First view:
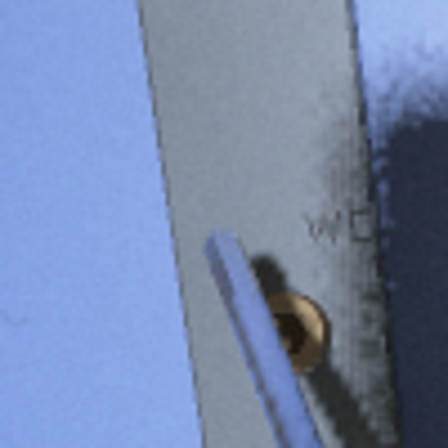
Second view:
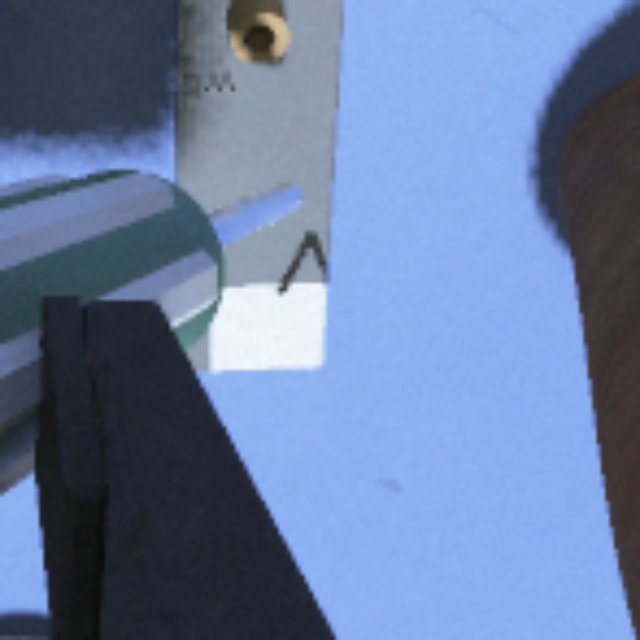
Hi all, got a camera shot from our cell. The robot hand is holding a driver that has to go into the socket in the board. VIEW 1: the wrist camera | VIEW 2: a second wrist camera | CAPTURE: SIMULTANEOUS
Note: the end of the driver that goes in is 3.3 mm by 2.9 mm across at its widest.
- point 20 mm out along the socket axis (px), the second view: (284, 134)
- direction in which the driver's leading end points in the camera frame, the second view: [0.32, -0.09, 0.94]
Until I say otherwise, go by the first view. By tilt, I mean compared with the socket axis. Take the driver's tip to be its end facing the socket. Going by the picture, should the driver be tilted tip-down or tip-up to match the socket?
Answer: tip-down
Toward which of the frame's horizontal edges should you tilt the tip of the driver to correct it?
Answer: Toward the bottom edge
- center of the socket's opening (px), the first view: (286, 333)
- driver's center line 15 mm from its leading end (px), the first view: (260, 344)
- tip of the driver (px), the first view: (222, 246)
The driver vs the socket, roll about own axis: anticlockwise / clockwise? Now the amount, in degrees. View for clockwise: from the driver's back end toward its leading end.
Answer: Can't tell exactly from this view: probably between 9 degrees clockwise and 20 degrees anticlockwise. I'd look again from closer, or from another side.
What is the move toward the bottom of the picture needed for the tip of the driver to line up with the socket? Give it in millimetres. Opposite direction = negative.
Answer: 7
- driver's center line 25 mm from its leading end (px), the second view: (248, 215)
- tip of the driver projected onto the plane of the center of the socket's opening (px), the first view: (271, 250)
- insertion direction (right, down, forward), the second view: [0.00, -0.58, 0.82]
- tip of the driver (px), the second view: (288, 197)
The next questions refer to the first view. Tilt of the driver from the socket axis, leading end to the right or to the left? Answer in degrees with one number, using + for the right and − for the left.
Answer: -18
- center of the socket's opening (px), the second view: (259, 38)
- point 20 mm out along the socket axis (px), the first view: (245, 337)
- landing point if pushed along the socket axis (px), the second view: (261, 90)
